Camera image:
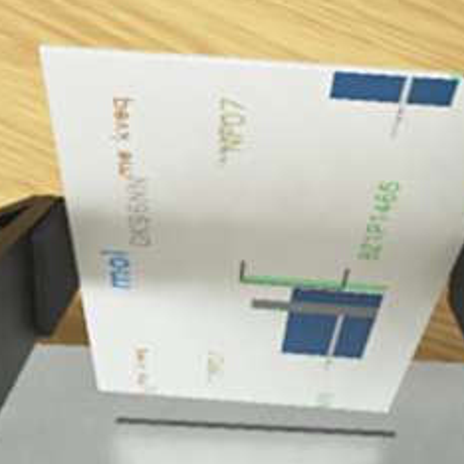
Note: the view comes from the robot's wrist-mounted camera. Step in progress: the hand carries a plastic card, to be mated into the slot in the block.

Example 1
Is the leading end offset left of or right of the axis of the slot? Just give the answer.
Left

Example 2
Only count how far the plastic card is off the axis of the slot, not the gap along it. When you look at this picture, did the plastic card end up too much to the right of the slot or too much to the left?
left

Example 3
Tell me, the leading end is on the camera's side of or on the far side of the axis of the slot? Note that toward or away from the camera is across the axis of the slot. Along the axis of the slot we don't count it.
Far side

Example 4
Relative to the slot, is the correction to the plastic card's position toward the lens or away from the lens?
Toward the lens

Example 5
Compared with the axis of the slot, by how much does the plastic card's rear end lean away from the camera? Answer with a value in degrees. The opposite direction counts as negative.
-2

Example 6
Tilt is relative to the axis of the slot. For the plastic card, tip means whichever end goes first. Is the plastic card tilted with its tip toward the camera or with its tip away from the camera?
It's tilted 2° with its tip away from the camera.

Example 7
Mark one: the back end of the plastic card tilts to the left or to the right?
right

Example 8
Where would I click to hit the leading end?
(242, 399)

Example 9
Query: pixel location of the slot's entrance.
(254, 427)

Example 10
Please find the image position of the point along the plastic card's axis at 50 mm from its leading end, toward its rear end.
(262, 248)

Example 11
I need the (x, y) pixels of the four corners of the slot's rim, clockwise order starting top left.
(122, 417), (390, 431), (391, 437), (121, 423)

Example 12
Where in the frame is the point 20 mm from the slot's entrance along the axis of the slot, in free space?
(255, 377)

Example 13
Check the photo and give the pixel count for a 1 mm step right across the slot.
5.2

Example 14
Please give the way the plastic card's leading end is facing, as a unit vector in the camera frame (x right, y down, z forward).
[-0.03, 0.64, 0.77]

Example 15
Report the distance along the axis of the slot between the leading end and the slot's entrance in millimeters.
8.8 mm

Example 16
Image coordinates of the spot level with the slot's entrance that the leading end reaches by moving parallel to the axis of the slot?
(242, 420)
